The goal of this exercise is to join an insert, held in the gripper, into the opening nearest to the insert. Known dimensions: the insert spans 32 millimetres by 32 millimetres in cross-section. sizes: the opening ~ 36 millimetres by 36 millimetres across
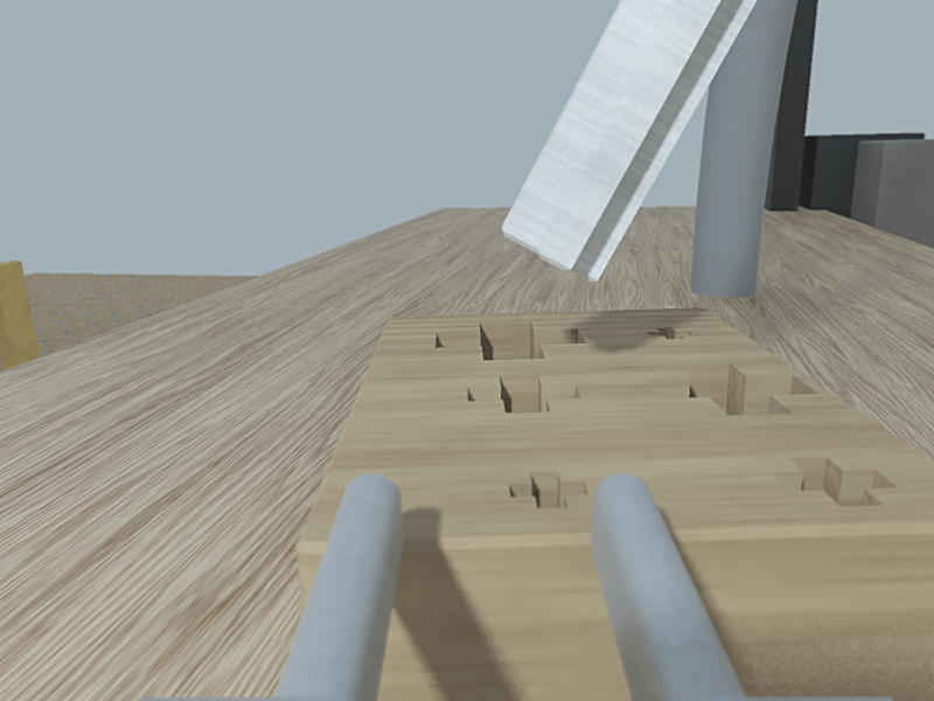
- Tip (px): (546, 257)
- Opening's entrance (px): (522, 392)
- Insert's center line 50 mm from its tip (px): (631, 103)
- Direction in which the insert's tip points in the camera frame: [-0.46, 0.86, 0.22]
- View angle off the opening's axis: 70°
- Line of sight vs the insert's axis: 86°
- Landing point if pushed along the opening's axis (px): (546, 396)
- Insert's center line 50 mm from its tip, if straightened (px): (547, 82)
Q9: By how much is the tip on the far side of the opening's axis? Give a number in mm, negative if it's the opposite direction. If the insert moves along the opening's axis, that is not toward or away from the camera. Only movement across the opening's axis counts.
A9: -3.4
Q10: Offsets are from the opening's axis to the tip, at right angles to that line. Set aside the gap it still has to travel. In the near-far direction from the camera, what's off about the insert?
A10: It's too near the camera.
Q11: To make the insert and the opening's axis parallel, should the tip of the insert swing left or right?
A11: Right
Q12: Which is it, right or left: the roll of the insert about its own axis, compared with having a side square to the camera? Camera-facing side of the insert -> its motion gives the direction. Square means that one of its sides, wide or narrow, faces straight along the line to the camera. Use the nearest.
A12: Right
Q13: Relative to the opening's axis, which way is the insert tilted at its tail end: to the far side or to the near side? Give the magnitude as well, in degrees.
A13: Far side, 4°
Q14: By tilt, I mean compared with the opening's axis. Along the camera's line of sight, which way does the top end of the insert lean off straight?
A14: Away from the camera
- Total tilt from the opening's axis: 29°
